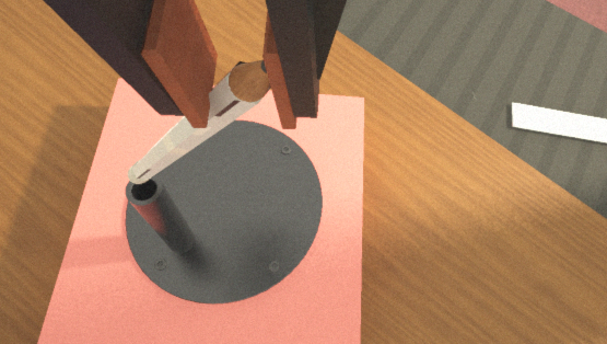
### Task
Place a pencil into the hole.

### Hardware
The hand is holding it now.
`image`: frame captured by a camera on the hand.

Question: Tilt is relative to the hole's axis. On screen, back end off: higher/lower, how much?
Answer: Lower, 11°

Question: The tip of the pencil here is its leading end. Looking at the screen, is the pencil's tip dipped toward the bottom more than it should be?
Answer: No

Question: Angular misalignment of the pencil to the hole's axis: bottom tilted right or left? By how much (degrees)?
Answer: left, 23°

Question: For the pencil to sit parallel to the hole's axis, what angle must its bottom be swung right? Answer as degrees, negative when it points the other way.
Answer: 23

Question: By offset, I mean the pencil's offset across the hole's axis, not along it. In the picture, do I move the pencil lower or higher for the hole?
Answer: Move it lower in the picture.
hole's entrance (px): [143, 188]
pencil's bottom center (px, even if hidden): [138, 174]
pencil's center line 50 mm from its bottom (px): [162, 153]
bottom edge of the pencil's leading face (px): [136, 181]
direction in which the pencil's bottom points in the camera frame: [-0.55, 0.24, 0.80]
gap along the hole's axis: 11.2 mm
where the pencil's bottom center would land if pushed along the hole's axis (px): [146, 184]
